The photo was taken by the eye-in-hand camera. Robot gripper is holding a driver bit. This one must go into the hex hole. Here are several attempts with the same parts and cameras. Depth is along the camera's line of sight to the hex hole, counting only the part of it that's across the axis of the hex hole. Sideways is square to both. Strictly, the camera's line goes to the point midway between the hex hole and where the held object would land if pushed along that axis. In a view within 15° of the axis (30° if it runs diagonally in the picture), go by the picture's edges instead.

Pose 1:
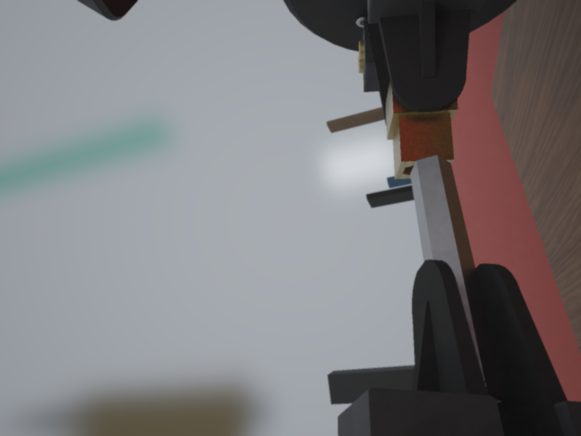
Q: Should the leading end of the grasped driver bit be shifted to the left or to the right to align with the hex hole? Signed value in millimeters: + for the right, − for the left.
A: -1.9
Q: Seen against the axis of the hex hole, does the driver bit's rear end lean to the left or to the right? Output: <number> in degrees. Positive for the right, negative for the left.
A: 5
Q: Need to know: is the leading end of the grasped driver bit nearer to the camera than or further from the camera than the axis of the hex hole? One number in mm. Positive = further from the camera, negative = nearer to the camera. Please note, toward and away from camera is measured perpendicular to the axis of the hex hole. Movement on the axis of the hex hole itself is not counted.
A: -7.0
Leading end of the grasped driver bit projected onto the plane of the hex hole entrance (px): (429, 160)

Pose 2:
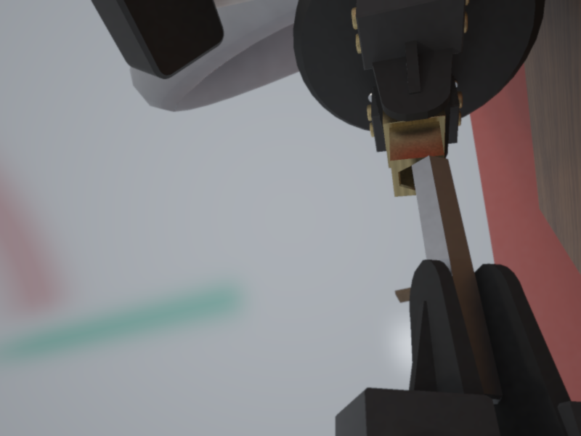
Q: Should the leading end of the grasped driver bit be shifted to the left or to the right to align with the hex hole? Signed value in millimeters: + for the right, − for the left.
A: -3.2
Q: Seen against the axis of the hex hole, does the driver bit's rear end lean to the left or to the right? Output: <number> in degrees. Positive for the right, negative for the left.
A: 3
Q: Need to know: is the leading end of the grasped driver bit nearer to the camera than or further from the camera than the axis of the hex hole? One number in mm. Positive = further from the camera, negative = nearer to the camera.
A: -4.5
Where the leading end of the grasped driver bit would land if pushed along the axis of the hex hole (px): (429, 163)

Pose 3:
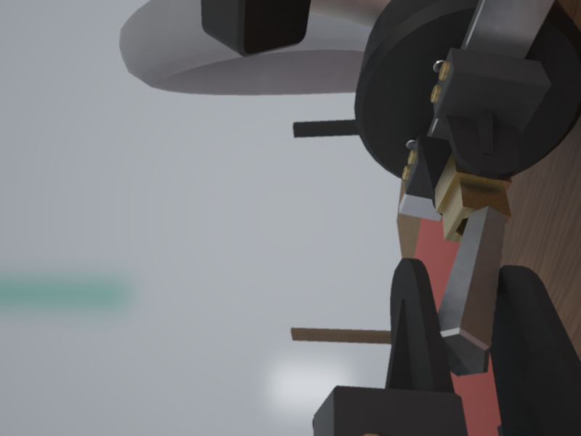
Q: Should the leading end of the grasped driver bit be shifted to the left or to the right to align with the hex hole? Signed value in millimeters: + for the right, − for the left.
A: -3.0
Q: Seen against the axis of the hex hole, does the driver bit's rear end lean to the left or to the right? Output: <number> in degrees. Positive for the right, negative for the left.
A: -8
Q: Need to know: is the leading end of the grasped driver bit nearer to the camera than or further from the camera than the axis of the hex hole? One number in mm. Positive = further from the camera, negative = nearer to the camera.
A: -5.6
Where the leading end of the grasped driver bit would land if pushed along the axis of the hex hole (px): (485, 213)

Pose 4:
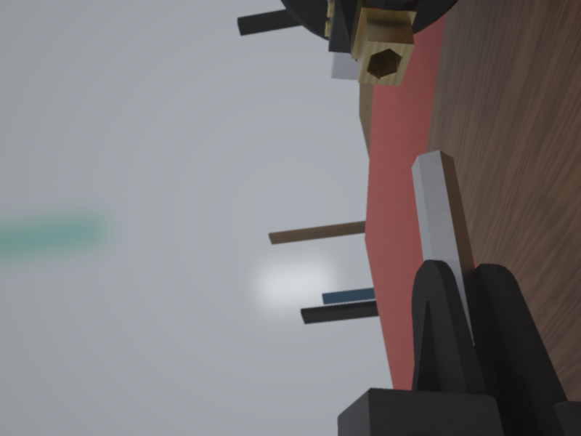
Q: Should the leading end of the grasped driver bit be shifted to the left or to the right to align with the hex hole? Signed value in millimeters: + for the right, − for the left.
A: -8.6
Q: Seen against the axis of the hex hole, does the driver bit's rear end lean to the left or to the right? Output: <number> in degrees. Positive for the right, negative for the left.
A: 0
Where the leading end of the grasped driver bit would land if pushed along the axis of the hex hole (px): (416, 65)

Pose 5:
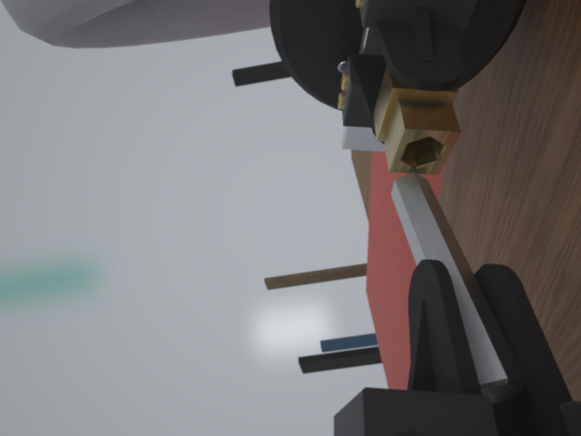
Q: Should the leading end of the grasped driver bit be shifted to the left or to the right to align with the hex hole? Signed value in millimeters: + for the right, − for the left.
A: 4.9
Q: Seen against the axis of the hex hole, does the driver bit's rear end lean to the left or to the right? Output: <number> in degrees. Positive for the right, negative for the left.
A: 8
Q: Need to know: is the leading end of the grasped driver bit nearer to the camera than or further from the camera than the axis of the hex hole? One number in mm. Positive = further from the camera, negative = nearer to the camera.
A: 9.4
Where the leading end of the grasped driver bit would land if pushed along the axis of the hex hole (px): (407, 182)

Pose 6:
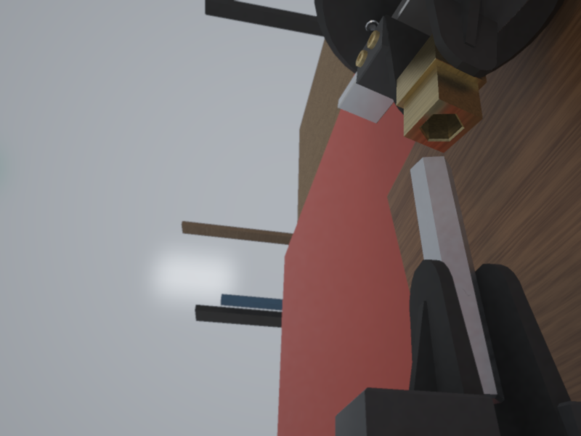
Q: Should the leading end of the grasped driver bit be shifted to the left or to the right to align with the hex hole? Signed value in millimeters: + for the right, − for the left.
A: 3.1
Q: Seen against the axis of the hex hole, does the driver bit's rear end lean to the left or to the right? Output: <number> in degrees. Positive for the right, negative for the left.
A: 6
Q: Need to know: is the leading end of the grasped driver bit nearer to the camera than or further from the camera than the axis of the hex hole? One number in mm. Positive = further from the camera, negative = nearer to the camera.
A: 2.0
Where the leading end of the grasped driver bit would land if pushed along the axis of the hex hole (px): (428, 135)

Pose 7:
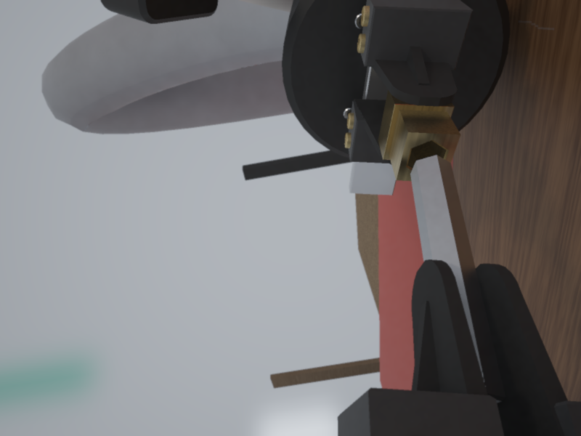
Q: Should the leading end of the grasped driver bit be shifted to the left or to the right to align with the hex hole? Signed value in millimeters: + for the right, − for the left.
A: 0.1
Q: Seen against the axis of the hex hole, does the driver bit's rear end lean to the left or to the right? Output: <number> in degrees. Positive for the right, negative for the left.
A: -8
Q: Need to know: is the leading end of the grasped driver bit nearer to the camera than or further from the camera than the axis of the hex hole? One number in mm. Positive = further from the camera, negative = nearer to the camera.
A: 0.1
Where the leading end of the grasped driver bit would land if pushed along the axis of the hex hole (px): (426, 159)

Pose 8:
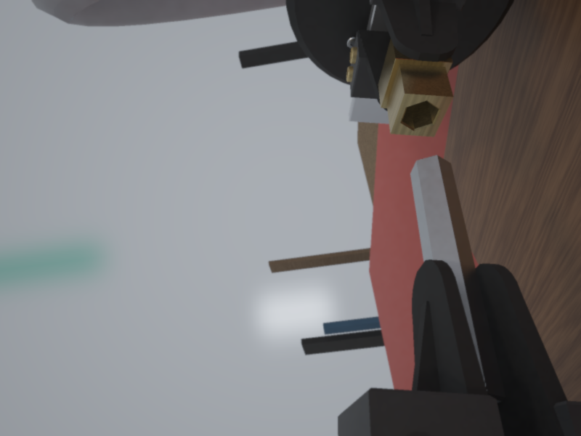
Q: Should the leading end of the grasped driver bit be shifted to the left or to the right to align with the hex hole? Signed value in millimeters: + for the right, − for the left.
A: 0.0
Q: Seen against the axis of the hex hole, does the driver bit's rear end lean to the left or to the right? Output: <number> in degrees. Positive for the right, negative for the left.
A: 0
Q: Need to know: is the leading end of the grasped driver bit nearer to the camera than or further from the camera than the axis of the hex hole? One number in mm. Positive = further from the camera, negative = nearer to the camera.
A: 0.0
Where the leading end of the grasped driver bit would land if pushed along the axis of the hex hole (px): (420, 116)
